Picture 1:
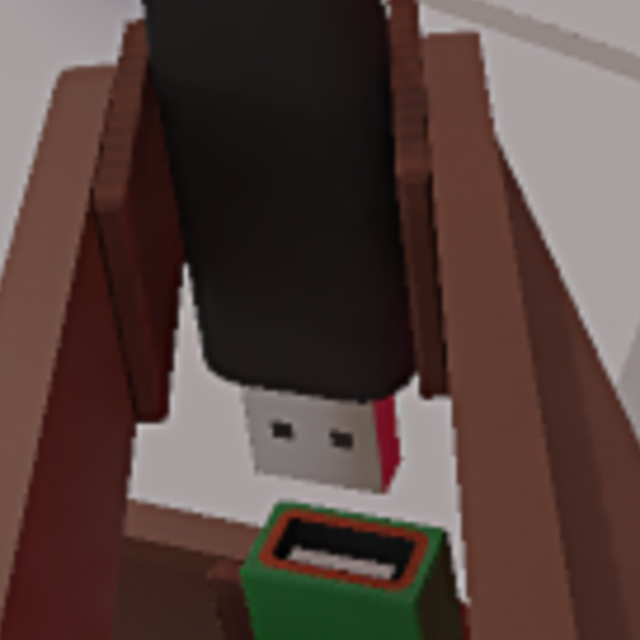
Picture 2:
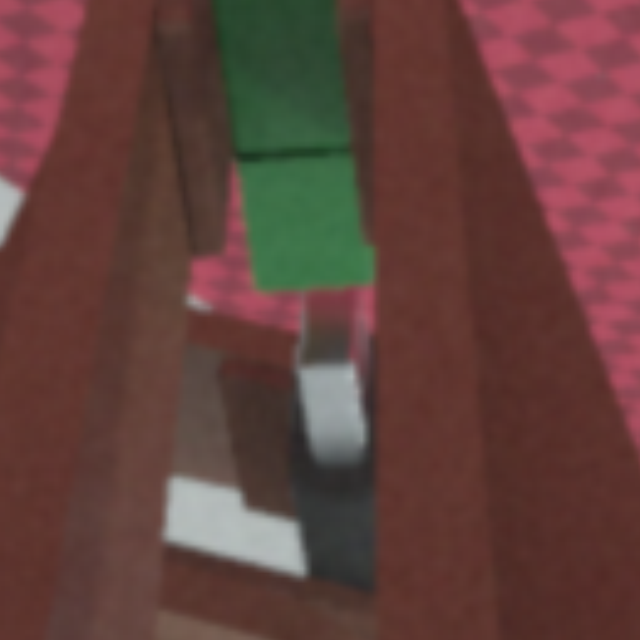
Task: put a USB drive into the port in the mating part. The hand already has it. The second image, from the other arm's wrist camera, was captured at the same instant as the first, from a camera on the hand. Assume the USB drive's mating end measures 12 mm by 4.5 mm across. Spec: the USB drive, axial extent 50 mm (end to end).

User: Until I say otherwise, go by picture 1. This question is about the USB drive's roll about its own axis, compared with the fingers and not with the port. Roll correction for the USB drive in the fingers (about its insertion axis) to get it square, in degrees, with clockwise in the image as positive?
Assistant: -20°
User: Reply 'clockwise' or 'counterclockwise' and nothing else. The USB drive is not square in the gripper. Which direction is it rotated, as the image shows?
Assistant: clockwise
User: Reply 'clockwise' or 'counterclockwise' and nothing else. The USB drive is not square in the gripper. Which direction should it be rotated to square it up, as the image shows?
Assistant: counterclockwise
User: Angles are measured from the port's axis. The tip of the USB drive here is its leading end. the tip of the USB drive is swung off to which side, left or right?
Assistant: left
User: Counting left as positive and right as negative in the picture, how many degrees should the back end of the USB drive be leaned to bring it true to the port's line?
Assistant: 2°
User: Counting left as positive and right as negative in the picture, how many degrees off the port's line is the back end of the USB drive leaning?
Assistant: -2°
